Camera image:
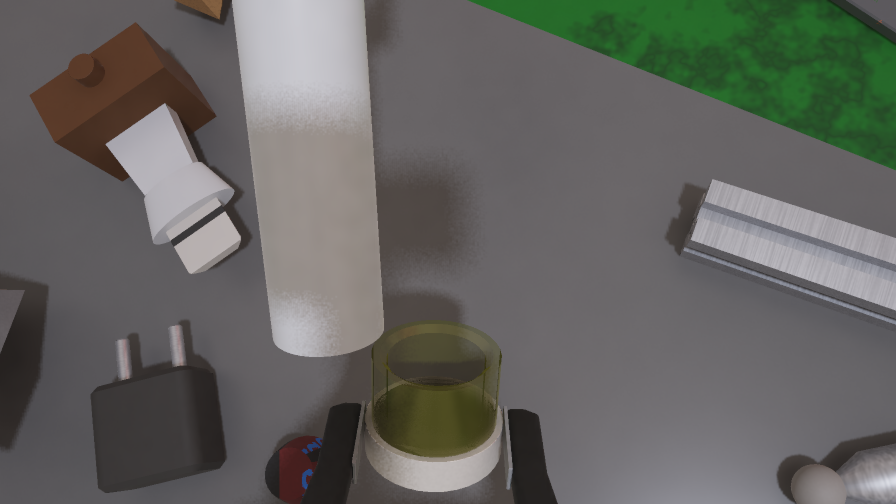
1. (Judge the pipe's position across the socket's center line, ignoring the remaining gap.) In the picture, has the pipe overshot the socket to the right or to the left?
It has overshot to the left.

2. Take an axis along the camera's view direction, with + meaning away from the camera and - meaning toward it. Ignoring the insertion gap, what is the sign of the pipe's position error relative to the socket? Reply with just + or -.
-

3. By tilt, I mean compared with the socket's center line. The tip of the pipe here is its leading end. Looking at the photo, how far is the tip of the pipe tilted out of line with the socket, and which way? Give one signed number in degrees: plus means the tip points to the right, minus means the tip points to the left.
3°

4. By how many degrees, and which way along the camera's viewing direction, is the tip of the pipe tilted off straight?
5° toward the camera
